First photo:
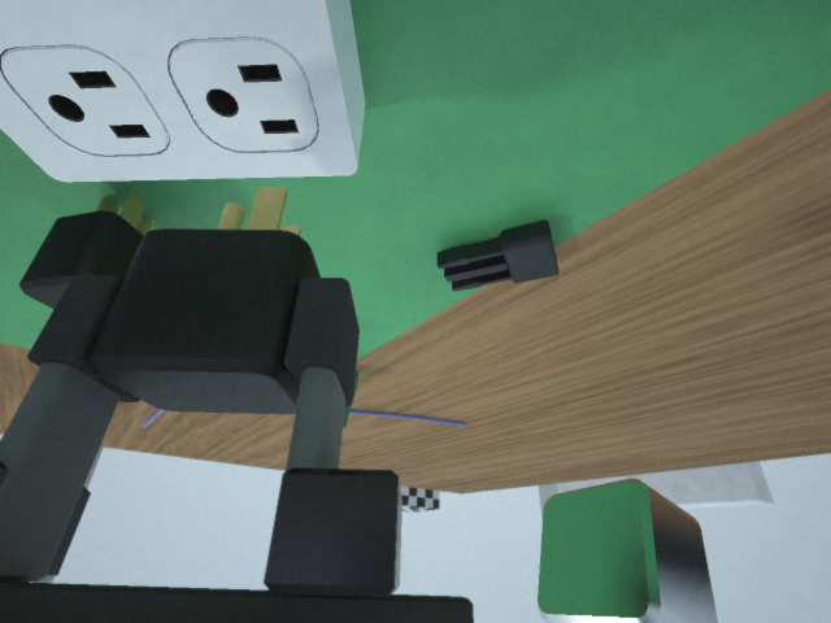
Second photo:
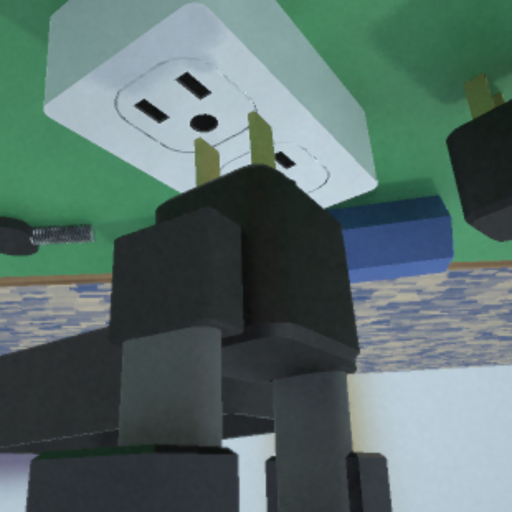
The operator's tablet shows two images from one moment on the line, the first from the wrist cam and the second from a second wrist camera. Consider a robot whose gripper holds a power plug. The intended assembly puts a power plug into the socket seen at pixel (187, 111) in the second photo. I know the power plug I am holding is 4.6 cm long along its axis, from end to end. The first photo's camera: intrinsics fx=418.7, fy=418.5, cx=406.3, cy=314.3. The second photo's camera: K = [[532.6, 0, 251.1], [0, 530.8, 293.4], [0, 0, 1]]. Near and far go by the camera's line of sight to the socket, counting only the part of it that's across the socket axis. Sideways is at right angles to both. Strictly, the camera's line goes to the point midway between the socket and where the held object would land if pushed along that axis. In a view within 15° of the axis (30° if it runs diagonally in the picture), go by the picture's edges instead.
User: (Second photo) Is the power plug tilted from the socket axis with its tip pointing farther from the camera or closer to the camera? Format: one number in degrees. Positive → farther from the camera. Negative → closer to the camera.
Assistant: 0
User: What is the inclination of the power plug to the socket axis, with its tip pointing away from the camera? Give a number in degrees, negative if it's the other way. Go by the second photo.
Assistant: 0
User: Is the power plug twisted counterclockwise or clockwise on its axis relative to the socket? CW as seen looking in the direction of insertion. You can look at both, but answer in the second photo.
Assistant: clockwise
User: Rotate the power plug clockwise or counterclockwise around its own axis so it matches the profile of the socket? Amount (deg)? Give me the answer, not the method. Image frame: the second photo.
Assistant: counterclockwise, 2 degrees
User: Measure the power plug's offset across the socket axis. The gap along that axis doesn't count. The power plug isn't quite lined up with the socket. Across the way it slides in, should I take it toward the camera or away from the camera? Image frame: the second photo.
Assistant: away
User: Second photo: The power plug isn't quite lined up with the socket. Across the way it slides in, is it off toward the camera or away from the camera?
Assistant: toward
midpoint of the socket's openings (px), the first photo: (248, 102)
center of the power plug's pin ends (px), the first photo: (259, 208)
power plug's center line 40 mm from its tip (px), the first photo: (216, 365)
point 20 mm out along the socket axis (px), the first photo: (226, 164)
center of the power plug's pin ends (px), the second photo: (246, 144)
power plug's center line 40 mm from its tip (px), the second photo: (262, 332)
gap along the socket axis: 17.0 mm
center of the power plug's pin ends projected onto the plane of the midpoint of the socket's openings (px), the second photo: (241, 78)
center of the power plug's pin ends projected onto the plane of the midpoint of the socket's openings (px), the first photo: (273, 159)
